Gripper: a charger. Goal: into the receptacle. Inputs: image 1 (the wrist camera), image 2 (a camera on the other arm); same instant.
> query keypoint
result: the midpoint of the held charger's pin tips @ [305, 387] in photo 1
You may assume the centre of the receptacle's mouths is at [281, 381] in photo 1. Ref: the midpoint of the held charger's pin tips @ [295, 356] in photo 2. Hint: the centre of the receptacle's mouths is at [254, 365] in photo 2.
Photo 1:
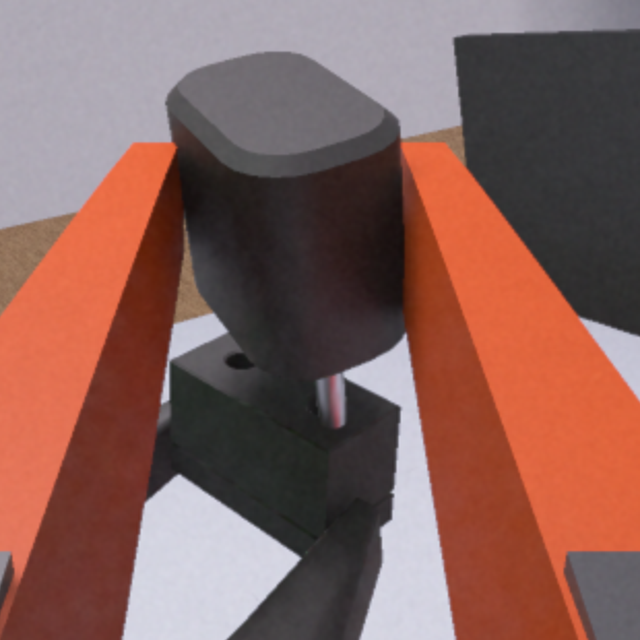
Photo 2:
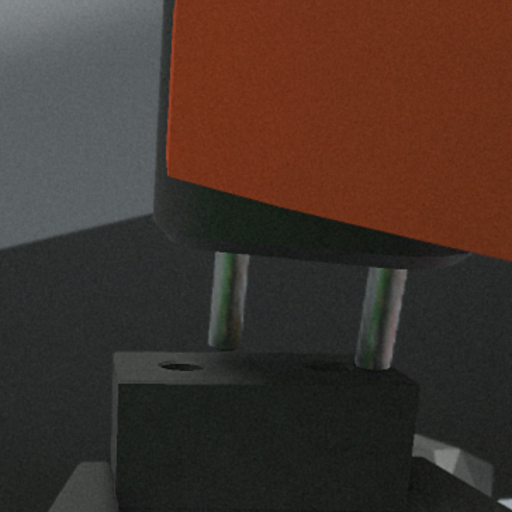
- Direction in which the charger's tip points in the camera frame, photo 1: [0.09, 0.86, 0.50]
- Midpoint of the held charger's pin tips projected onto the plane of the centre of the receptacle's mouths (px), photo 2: [294, 365]
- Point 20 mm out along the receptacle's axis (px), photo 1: [284, 274]

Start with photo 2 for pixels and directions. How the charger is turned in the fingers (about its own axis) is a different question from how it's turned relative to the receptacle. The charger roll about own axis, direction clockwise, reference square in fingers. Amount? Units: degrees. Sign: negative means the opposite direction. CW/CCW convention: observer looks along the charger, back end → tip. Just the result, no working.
-26
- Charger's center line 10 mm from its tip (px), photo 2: [305, 283]

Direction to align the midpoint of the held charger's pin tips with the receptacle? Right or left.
Left

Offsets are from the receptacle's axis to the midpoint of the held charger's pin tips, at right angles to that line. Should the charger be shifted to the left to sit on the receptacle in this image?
Yes
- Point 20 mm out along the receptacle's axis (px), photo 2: [264, 210]

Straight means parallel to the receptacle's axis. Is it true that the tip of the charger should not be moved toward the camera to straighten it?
No

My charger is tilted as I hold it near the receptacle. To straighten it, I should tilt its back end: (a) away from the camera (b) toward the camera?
a
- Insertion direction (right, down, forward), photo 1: [-0.03, 0.92, 0.39]
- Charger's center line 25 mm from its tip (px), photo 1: [292, 259]

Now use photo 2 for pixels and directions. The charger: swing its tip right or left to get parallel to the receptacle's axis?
Right

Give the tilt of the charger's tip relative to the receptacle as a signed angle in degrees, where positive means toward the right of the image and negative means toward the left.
-2°
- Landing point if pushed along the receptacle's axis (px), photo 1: [305, 393]

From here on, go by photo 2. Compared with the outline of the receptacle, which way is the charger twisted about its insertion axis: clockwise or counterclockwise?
It's twisted clockwise.

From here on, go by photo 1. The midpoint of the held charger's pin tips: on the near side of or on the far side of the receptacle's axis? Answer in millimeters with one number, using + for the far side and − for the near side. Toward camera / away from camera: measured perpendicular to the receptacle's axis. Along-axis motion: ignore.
-3

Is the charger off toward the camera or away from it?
toward
